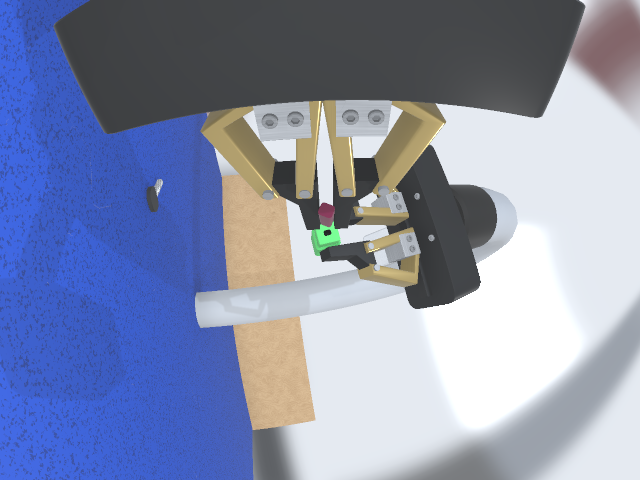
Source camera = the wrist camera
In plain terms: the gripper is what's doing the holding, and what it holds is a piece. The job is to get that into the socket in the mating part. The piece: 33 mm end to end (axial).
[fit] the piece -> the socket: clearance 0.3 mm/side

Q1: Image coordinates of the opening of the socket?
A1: (327, 232)
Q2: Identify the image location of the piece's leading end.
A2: (327, 223)
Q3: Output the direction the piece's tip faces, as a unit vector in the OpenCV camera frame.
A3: [0.00, 0.14, 0.99]
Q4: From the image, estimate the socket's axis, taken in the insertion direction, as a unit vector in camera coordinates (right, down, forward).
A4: [-0.09, 0.24, 0.97]
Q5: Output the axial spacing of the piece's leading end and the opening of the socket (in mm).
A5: 21.0 mm
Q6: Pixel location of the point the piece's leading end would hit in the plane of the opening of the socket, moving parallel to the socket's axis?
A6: (324, 233)
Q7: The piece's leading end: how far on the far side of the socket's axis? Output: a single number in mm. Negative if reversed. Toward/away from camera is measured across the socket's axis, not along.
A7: -1.1
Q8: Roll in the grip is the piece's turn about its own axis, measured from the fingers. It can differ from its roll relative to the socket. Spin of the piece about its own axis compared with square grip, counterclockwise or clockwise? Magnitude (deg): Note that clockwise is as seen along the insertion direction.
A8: Hard to tell from this view: probably between 32° clockwise and 4° counterclockwise. I'd look again from closer, or from another side.
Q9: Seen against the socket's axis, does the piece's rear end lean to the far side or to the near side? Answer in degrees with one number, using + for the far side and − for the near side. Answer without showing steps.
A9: -7
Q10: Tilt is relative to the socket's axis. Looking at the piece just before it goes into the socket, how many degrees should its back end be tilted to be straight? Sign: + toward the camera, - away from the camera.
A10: -7°
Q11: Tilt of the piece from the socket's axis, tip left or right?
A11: Right
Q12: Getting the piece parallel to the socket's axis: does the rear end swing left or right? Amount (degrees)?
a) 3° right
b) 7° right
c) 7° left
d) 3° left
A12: a
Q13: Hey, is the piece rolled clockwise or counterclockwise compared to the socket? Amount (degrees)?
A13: Unclear from this view: probably between 47° clockwise and 10° clockwise. A closer look or another angle would help.
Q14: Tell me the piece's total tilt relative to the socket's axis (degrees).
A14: 8°
